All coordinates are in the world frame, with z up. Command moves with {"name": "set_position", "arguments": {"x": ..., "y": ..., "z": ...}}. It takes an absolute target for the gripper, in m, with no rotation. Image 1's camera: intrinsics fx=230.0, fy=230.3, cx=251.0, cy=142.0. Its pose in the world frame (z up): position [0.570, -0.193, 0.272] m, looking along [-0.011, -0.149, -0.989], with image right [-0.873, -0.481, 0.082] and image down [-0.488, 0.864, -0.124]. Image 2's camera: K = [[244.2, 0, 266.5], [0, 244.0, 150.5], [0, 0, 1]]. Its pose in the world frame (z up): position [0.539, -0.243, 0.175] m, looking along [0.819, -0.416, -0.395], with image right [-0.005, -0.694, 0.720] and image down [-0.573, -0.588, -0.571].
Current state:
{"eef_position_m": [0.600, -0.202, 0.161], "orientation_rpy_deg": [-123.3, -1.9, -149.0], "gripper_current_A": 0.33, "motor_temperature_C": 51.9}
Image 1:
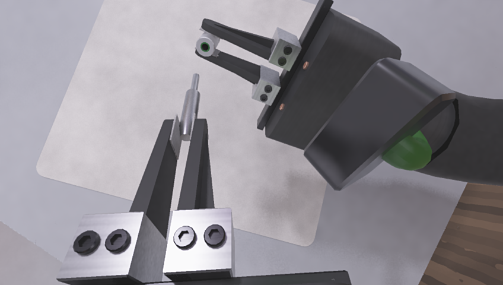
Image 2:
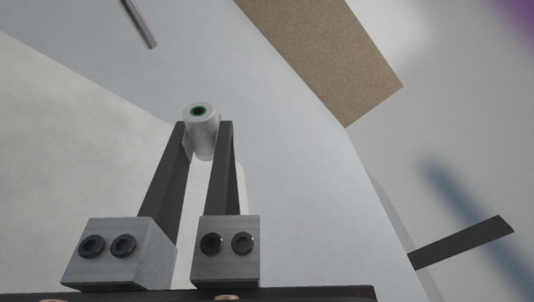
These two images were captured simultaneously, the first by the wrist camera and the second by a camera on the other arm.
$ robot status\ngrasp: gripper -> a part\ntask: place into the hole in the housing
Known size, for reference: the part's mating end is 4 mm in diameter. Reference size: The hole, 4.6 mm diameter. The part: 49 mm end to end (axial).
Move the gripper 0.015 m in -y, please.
{"name": "set_position", "arguments": {"x": 0.600, "y": -0.217, "z": 0.161}}
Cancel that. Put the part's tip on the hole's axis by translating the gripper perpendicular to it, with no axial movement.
{"name": "set_position", "arguments": {"x": 0.603, "y": -0.207, "z": 0.167}}
